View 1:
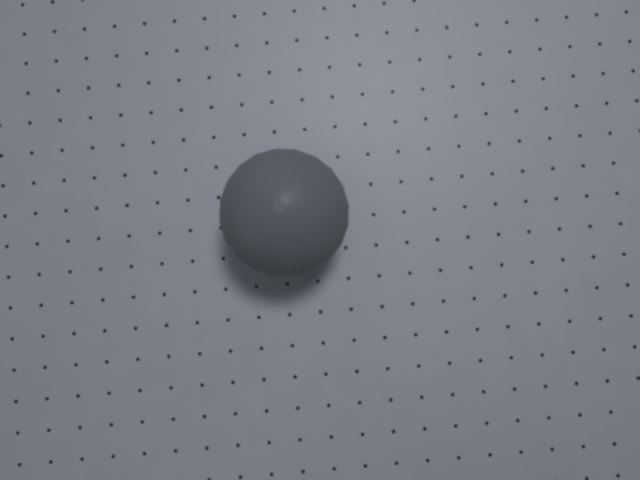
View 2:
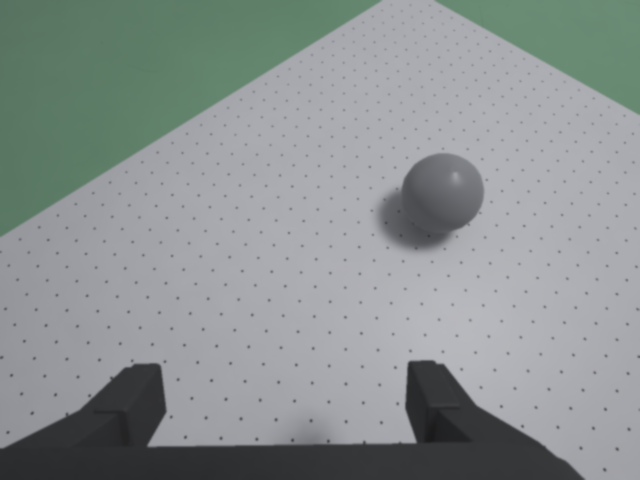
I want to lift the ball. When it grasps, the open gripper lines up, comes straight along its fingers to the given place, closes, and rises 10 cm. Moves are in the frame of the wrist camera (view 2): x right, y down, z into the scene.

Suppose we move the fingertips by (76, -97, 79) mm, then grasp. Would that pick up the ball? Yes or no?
No

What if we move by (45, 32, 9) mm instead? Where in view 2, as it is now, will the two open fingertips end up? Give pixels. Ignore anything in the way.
(313, 475) and (535, 472)

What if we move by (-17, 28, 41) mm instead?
(165, 415) and (341, 413)

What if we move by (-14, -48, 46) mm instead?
(178, 233) and (348, 232)

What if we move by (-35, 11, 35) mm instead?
(115, 381) and (298, 379)

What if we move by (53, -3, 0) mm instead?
(339, 377) and (579, 374)

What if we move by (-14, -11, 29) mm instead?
(160, 329) and (351, 327)
